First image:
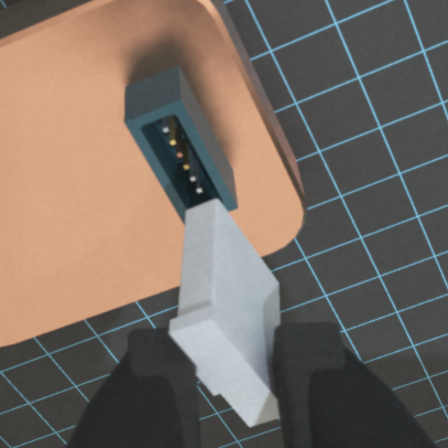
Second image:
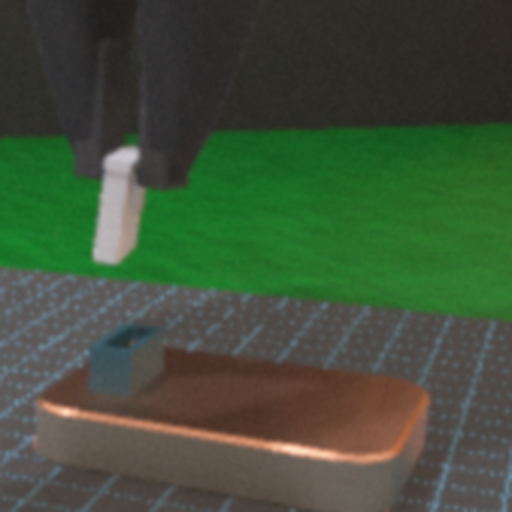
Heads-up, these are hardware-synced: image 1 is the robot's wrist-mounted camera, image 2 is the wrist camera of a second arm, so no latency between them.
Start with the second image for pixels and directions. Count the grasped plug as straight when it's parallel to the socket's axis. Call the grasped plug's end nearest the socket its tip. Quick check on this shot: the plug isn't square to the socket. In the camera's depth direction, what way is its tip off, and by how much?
Away from the camera, 2°

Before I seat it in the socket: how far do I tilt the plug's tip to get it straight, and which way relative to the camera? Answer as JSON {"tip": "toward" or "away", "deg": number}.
{"tip": "toward", "deg": 2}

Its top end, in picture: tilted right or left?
right

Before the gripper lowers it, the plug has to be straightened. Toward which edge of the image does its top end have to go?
Left

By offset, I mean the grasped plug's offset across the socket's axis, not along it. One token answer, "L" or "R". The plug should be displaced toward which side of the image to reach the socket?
R

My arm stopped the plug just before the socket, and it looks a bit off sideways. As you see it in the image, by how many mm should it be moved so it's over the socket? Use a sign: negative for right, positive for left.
-3.8 mm

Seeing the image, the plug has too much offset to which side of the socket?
The left

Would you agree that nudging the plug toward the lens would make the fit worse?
No

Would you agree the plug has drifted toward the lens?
No

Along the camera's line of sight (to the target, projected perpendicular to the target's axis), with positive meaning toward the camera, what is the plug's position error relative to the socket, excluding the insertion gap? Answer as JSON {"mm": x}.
{"mm": -5.0}
